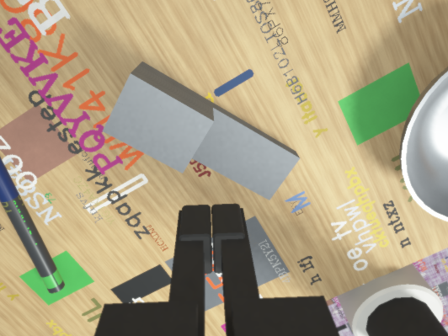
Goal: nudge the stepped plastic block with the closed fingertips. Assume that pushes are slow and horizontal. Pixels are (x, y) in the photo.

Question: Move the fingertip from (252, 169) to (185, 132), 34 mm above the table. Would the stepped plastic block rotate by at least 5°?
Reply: No
